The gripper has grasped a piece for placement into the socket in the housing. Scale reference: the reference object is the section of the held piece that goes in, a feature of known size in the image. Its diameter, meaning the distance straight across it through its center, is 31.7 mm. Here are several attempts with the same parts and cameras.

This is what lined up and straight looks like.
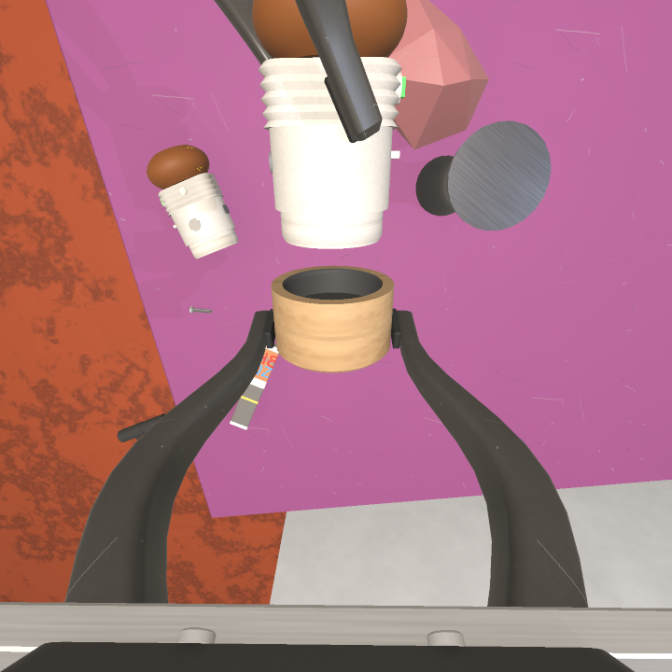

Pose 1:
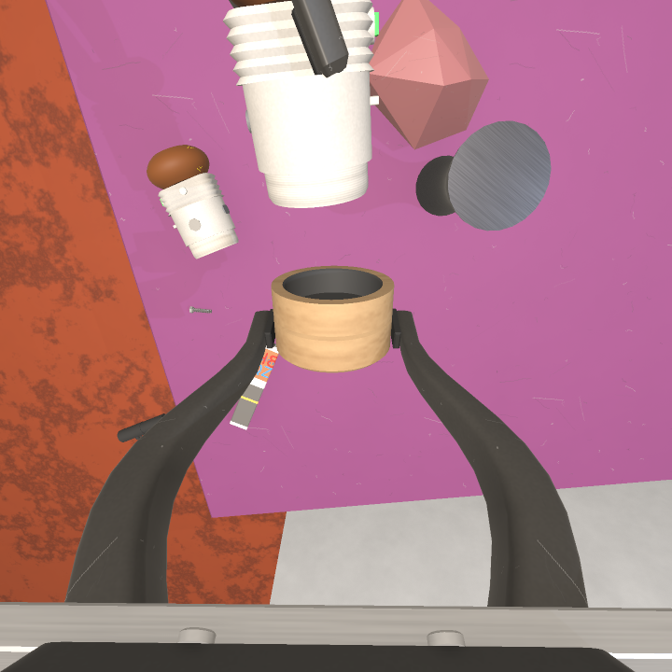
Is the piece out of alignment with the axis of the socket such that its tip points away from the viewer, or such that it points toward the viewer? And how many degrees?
8 degrees away

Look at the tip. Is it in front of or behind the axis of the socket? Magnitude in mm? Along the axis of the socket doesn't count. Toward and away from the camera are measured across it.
6 mm behind
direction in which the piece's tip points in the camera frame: [0.09, 0.83, 0.56]

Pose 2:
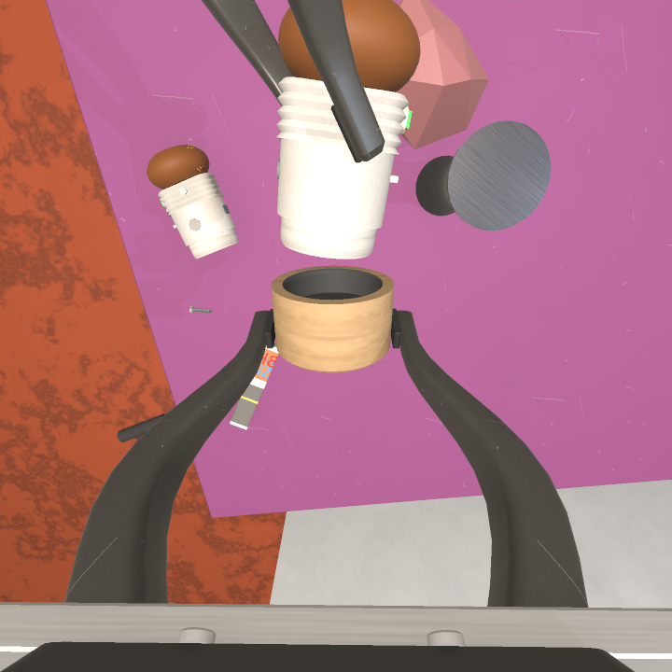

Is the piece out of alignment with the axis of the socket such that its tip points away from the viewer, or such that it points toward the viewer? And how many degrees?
0 degrees

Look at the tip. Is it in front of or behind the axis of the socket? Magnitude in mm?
7 mm behind
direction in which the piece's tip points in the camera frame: [-0.13, 0.89, 0.44]

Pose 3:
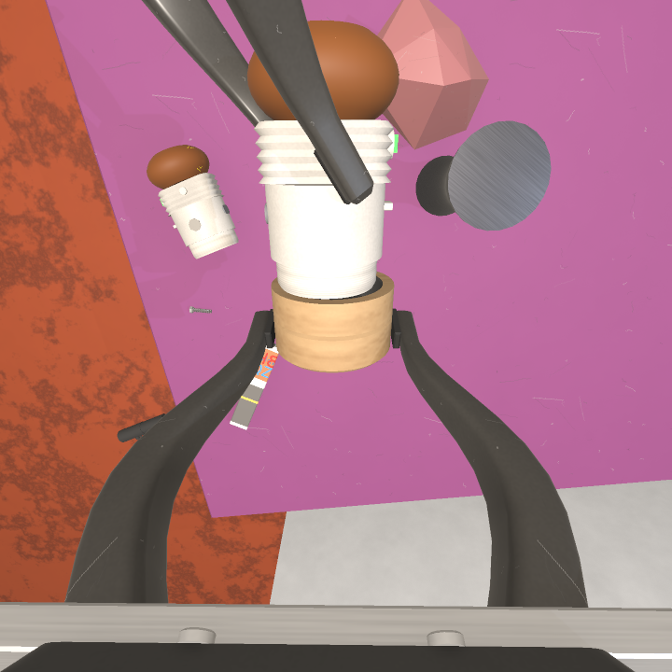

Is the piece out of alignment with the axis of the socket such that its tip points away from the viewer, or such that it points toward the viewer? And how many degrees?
0 degrees

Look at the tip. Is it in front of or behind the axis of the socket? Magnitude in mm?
4 mm in front
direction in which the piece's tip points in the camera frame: [0.01, 0.90, 0.44]

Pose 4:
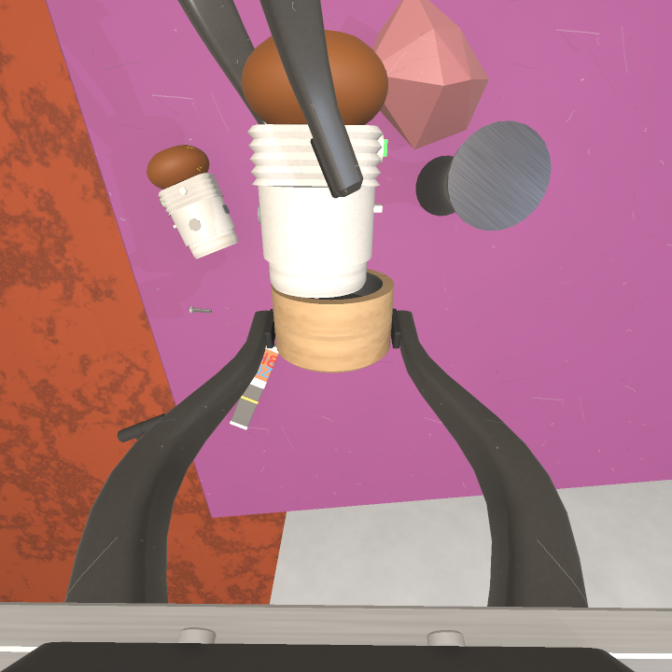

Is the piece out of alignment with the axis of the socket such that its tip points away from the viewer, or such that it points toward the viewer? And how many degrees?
1 degree toward

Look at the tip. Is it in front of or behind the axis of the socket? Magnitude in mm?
2 mm in front
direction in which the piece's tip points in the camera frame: [-0.01, 0.90, 0.43]

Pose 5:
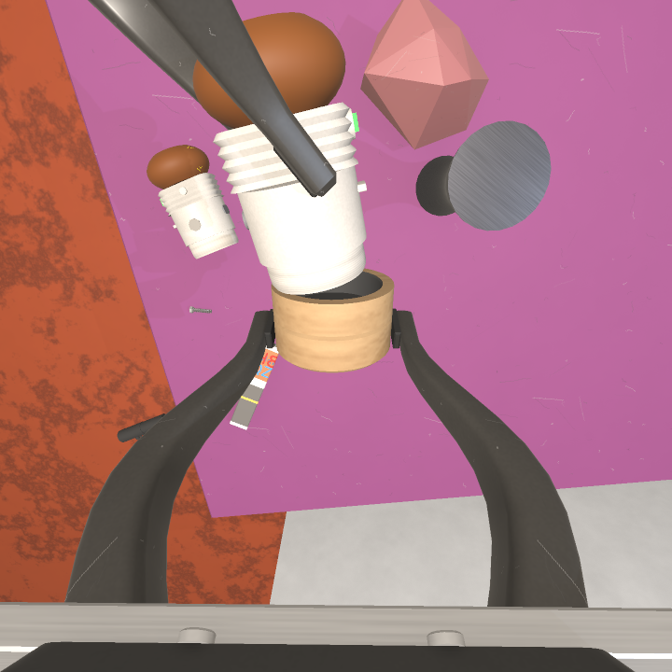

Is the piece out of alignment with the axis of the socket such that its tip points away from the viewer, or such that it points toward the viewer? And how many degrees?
4 degrees away

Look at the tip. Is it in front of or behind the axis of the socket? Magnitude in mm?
2 mm in front
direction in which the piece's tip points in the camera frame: [0.21, 0.84, 0.50]

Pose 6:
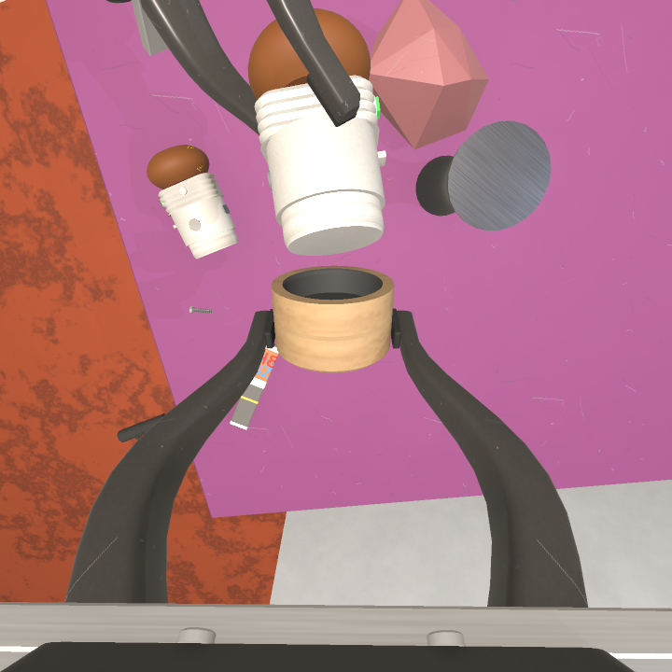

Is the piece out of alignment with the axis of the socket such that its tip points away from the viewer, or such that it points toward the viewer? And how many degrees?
27 degrees toward

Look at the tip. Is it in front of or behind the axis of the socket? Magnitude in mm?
2 mm in front
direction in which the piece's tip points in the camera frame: [0.15, 0.99, -0.02]

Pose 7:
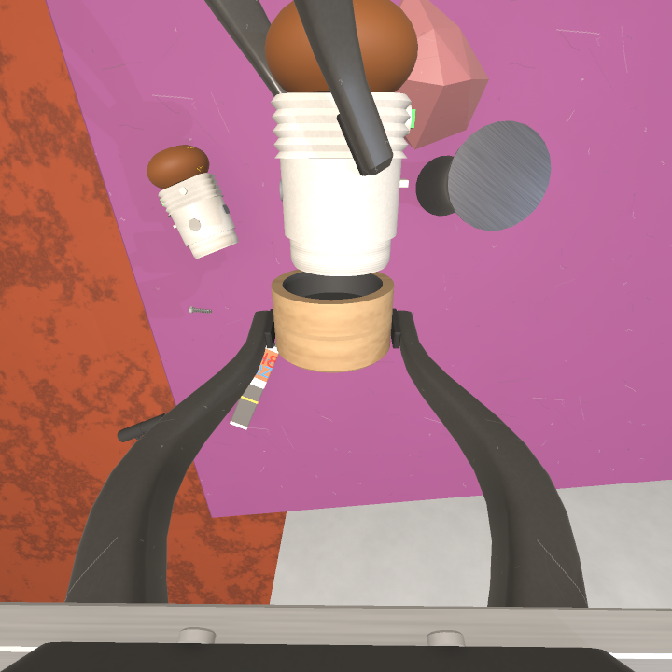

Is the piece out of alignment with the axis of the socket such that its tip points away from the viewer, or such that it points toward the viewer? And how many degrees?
0 degrees

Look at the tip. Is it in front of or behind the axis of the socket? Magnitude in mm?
2 mm in front
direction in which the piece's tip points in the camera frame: [0.00, 0.89, 0.45]
